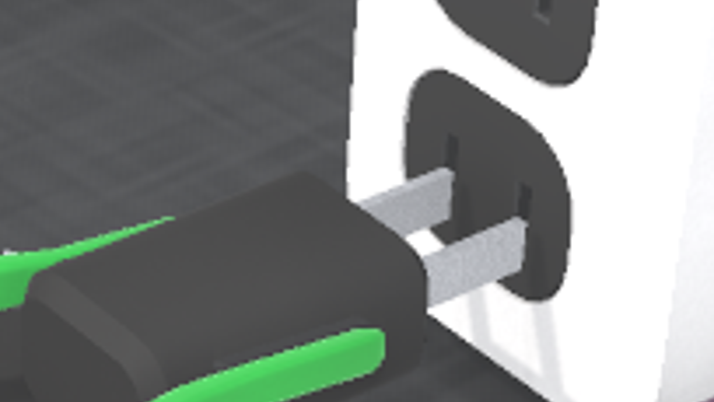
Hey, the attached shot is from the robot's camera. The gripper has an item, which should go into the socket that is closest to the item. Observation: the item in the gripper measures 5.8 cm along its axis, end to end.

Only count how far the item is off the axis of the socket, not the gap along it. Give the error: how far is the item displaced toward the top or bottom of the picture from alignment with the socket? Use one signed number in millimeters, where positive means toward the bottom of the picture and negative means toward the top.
+3.2 mm
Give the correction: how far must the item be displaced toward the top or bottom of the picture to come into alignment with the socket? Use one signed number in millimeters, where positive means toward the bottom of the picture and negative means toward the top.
-3.2 mm
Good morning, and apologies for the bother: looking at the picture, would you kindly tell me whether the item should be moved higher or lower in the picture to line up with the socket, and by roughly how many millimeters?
Higher, by 3.2 mm
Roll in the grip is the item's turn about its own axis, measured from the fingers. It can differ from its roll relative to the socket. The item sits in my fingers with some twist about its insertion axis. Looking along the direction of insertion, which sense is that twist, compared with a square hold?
Clockwise
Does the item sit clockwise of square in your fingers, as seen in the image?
Yes
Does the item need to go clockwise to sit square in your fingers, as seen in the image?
No
